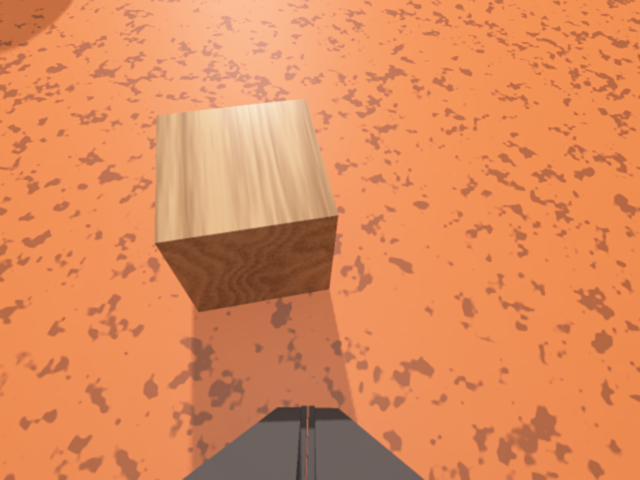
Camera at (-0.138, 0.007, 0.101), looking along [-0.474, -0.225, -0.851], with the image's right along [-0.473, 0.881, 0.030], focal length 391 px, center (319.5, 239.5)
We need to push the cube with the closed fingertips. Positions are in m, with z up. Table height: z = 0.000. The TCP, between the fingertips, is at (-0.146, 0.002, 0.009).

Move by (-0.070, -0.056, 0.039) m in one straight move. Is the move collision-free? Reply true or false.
false

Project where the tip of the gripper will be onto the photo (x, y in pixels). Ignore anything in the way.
(248, 18)
